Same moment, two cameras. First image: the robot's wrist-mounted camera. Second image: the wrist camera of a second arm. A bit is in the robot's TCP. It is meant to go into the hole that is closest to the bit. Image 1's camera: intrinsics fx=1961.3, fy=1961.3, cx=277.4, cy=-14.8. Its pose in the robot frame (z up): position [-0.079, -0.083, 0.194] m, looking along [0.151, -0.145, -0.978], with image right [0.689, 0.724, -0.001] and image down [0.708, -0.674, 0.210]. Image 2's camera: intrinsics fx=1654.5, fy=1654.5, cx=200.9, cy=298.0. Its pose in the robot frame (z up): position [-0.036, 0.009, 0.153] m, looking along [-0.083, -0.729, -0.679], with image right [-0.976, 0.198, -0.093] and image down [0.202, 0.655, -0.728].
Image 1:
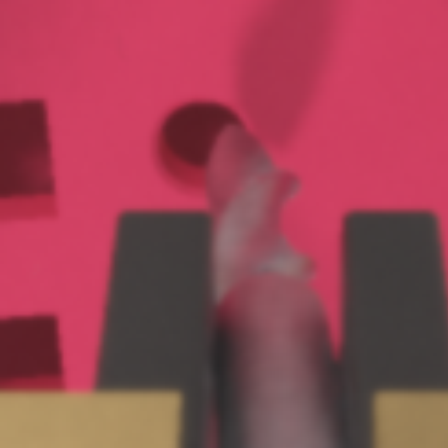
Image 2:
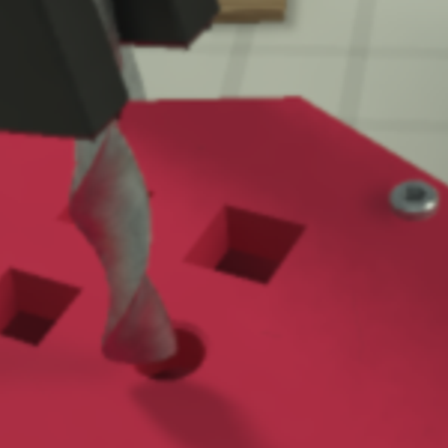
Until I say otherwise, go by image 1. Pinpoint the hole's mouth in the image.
(203, 146)

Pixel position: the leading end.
(250, 163)

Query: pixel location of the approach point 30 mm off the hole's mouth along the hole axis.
(188, 262)

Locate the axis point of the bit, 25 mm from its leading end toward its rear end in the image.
(262, 260)

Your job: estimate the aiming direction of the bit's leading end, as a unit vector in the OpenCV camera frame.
[-0.05, -0.21, 0.98]

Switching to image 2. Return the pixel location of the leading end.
(139, 351)

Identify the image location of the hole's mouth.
(168, 350)

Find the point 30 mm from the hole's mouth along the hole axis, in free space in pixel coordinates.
(135, 136)

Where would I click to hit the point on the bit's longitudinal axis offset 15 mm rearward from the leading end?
(118, 252)

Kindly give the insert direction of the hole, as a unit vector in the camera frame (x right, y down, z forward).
[0.09, 0.73, 0.68]

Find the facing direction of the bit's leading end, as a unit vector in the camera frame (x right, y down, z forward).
[0.12, 0.69, 0.71]

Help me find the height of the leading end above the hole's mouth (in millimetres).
3.5

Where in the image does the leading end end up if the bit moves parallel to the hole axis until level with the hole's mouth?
(143, 373)

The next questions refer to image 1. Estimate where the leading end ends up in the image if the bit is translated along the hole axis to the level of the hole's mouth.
(251, 151)

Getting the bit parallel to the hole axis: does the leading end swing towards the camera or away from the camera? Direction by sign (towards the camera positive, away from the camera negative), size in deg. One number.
0

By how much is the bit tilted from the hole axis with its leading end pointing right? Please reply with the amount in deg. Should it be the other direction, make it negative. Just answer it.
-3

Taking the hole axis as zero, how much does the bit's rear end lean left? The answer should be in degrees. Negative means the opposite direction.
-3

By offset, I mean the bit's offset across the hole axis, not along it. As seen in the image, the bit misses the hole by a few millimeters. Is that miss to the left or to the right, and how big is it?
To the right, 4.3 mm

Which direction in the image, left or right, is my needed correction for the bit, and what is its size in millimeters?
Left, 4.3 mm
